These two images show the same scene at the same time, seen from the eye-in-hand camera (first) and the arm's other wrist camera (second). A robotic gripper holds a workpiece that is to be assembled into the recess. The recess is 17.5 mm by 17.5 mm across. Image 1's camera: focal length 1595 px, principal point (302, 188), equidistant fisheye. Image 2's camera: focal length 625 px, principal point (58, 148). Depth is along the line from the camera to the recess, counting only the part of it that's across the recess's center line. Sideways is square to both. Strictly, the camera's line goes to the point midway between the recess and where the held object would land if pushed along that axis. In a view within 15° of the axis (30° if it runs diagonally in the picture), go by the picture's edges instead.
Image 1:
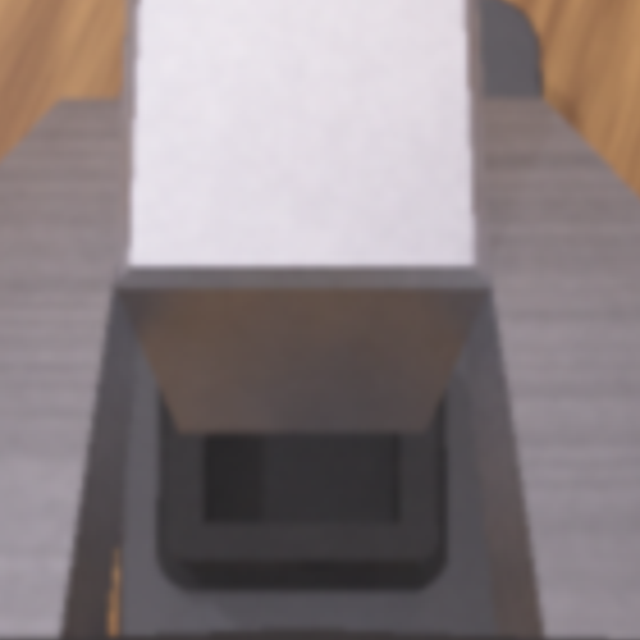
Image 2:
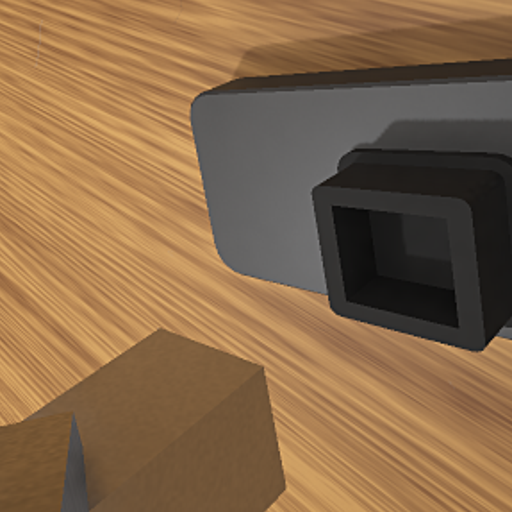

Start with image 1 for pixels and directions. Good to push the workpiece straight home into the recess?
Yes. It's lined up and straight, so slide it straight in.
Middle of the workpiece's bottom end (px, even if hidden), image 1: (302, 314)
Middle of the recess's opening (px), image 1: (302, 427)
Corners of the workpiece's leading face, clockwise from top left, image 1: (195, 210), (409, 210), (413, 421), (191, 421)
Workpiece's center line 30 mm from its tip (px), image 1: (302, 162)
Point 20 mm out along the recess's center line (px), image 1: (302, 383)
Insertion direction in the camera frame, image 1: [0.00, 0.31, 0.95]
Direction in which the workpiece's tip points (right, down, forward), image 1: [0.00, 0.31, 0.95]
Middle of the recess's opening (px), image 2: (391, 263)
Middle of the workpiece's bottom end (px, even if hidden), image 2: (223, 399)
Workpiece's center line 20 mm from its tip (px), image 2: (100, 501)
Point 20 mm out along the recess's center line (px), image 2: (320, 323)
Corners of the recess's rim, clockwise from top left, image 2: (331, 205), (446, 218), (459, 328), (346, 301)
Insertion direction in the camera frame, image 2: [0.78, -0.31, 0.54]
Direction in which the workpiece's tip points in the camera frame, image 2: [0.78, -0.31, 0.54]
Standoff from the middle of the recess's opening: 40 mm
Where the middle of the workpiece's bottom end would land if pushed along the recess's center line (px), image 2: (388, 262)
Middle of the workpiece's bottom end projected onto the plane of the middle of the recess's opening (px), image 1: (302, 421)
